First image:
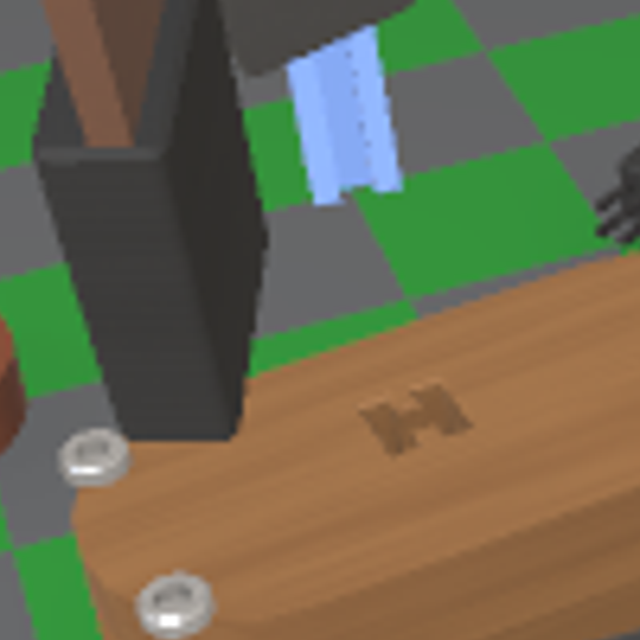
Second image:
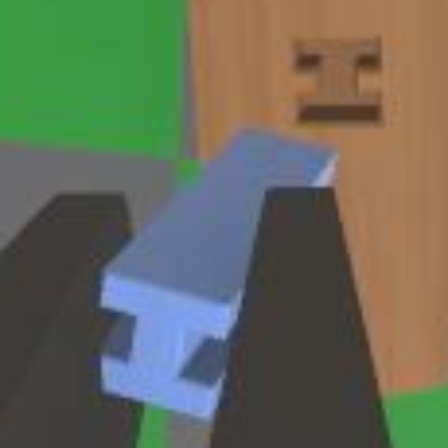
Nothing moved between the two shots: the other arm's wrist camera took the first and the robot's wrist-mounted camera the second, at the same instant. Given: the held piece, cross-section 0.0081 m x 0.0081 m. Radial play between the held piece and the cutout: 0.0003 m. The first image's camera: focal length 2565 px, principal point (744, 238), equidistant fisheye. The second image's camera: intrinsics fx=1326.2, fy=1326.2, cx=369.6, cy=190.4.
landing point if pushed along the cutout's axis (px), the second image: (312, 102)
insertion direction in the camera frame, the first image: [0.04, 0.83, 0.56]
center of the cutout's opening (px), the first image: (417, 415)
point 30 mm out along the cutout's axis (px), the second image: (306, 169)
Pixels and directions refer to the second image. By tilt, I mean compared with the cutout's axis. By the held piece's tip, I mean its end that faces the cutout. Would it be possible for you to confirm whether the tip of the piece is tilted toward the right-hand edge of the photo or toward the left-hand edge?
It is tilted toward the right-hand edge.
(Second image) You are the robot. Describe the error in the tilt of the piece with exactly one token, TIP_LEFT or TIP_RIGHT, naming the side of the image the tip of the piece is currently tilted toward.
TIP_RIGHT
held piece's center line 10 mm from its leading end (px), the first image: (335, 82)
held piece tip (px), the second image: (282, 181)
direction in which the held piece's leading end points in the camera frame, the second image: [0.18, -0.31, 0.93]
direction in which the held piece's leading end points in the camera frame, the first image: [0.10, 0.88, 0.47]
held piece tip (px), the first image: (353, 180)
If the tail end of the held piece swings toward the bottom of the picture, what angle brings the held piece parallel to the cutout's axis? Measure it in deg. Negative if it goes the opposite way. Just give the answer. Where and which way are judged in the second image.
0
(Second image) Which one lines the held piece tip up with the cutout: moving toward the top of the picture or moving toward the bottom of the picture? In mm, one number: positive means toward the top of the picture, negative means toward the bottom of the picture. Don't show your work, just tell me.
2
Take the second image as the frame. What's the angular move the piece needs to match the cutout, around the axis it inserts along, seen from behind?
14 degrees counterclockwise
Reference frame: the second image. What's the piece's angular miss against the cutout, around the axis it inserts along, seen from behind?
14 degrees clockwise
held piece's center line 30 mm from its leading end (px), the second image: (170, 328)
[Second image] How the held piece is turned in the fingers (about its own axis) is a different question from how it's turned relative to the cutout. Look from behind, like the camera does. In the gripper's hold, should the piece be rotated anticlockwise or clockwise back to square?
It should be rotated anticlockwise by 14 degrees.
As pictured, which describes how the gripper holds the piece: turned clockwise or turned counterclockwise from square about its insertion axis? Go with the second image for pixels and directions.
It's held turned clockwise from square.
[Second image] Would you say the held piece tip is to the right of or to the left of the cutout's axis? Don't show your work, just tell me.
left
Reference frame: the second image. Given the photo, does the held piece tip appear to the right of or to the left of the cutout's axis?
left
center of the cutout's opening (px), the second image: (335, 82)
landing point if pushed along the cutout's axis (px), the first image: (387, 408)
